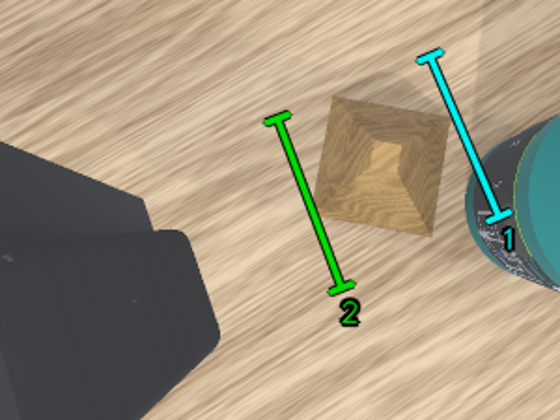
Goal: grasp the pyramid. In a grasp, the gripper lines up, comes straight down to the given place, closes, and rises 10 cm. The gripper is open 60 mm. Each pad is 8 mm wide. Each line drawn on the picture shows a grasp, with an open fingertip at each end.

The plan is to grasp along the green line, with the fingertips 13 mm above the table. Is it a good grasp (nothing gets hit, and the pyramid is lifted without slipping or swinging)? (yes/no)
no
